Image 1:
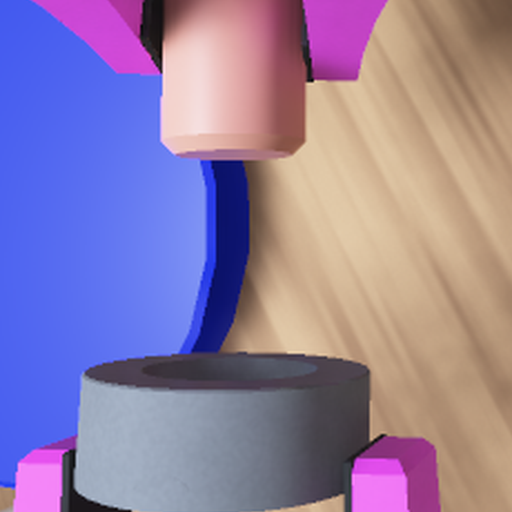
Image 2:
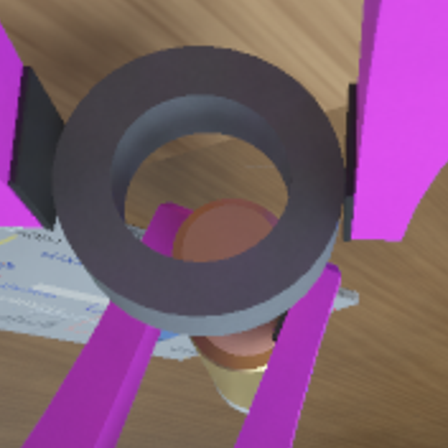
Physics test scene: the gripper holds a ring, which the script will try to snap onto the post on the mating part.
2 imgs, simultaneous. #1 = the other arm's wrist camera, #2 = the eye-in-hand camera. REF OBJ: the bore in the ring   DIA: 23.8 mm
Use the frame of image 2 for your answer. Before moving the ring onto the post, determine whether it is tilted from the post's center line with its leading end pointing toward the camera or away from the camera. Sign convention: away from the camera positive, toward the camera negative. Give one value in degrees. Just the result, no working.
1
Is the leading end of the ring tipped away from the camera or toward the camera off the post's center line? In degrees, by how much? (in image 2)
1 degree away
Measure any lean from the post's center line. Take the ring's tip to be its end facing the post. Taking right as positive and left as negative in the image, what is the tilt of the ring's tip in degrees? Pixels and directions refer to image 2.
-2°
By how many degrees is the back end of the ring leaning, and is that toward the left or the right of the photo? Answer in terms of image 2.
2°, toward the right.
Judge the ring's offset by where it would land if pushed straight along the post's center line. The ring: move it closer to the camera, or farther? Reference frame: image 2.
Farther
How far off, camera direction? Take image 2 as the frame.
2 mm too close to the camera.
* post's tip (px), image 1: [234, 155]
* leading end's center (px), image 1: [230, 368]
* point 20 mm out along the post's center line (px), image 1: [233, 294]
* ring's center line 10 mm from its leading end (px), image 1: [227, 443]
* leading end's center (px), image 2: [208, 208]
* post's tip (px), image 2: [230, 250]
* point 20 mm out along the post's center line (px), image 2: [221, 213]
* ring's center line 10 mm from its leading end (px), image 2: [203, 185]
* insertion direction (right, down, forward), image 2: [-0.11, 0.26, 0.96]
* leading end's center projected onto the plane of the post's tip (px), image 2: [224, 263]
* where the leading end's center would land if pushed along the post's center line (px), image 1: [232, 153]
